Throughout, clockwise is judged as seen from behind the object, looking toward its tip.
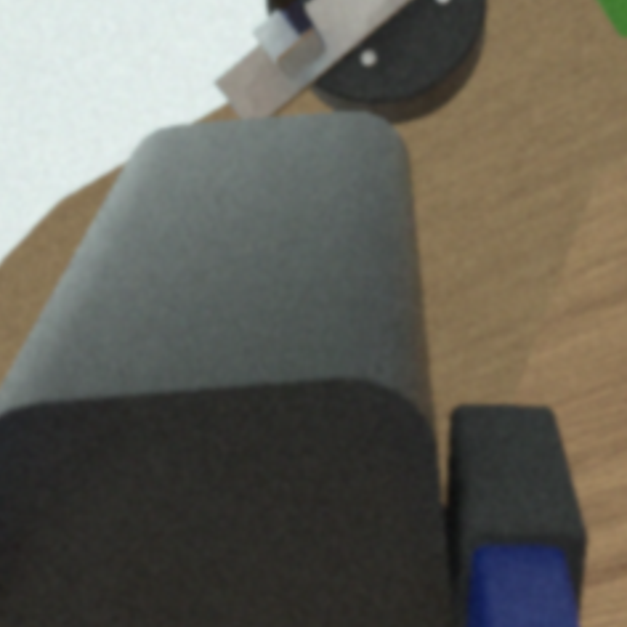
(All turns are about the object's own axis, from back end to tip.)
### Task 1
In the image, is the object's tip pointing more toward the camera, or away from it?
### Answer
Away
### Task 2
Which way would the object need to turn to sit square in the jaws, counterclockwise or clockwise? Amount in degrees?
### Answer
7° clockwise
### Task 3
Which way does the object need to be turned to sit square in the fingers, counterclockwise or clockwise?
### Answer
Clockwise
